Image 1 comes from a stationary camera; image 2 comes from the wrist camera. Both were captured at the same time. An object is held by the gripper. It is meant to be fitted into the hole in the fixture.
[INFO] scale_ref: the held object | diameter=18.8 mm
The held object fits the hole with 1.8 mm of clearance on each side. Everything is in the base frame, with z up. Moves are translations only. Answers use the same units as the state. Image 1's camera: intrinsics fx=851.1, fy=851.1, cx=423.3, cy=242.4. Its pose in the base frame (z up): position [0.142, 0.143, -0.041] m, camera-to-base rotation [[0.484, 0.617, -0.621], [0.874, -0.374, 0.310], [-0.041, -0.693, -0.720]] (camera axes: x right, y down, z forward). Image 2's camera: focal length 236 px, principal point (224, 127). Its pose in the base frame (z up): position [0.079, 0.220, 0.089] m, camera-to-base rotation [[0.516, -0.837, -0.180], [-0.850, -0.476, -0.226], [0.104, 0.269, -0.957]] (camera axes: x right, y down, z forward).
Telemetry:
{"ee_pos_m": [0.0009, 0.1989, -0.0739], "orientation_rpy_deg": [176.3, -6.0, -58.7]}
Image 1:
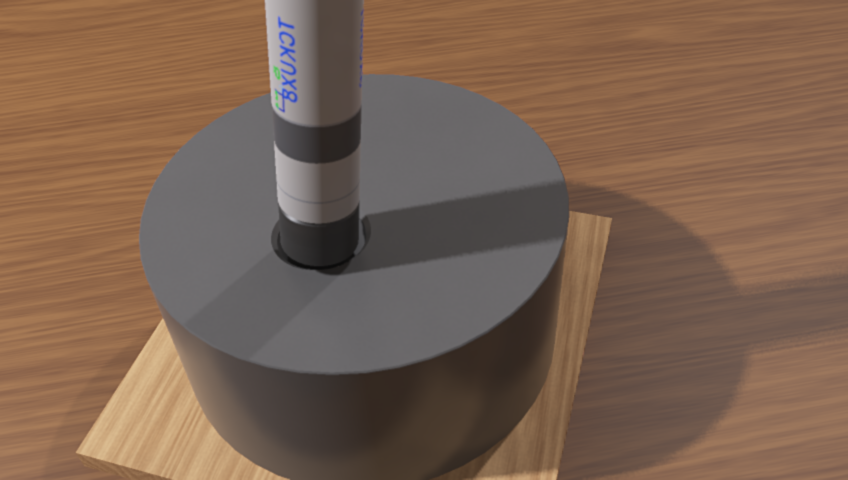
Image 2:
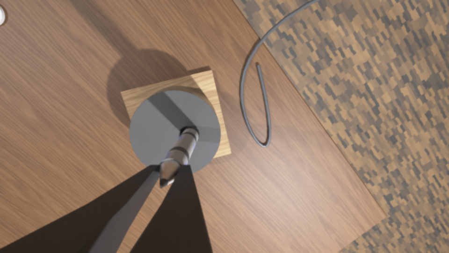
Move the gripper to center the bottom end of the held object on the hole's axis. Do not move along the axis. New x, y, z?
[-0.0042, 0.2011, -0.0739]
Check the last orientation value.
[176.3, -6.0, -58.7]
